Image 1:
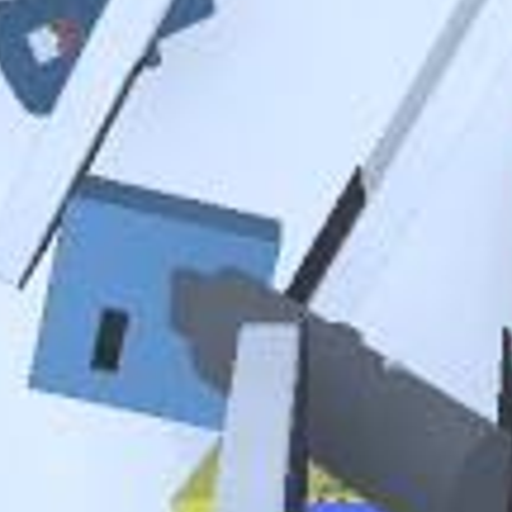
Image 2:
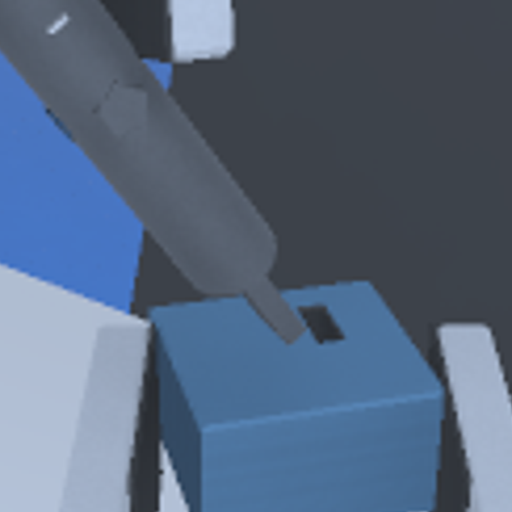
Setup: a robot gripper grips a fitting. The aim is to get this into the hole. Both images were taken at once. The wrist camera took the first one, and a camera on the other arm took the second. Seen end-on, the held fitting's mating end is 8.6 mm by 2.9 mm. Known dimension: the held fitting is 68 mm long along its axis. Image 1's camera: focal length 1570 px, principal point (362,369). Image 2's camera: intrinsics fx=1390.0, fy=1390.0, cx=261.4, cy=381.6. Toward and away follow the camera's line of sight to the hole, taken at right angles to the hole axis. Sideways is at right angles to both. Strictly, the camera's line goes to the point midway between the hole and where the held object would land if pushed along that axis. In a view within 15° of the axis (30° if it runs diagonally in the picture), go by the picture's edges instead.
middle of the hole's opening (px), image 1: (109,340)
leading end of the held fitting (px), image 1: (178,295)
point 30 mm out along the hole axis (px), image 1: (83,405)
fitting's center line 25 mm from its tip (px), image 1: (273,359)
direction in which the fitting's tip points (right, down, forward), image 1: [-0.57, -0.36, 0.74]
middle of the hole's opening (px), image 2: (320,323)
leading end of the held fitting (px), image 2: (284,324)
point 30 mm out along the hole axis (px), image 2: (329,106)
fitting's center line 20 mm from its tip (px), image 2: (193,209)
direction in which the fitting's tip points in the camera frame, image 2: [0.52, 0.62, 0.59]
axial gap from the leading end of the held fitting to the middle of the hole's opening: 7.3 mm
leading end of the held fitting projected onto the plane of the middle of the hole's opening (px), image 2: (282,375)
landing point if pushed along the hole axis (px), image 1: (182,283)
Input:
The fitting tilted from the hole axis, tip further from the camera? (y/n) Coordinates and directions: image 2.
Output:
yes
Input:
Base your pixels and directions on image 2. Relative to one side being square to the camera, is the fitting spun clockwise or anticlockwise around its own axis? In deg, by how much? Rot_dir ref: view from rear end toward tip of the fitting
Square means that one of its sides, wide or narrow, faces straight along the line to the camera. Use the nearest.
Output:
Hard to tell from this view: probably between 8° clockwise and 20° anticlockwise. I'd look again from closer, or from another side.
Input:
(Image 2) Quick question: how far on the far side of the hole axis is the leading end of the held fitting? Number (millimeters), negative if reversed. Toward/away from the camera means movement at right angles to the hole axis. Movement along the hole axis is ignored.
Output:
-12.9
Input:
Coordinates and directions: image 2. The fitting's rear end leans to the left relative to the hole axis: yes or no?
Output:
yes
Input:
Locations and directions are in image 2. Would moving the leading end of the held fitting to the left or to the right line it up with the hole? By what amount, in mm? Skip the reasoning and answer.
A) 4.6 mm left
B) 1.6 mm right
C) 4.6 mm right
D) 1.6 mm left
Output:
C
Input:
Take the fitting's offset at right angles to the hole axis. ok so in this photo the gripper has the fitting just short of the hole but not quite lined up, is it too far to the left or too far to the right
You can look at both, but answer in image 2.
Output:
too far to the left
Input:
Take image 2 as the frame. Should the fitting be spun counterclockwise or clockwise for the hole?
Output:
Clockwise
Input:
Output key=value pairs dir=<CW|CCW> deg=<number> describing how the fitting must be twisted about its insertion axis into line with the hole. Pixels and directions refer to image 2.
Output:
dir=CW deg=9
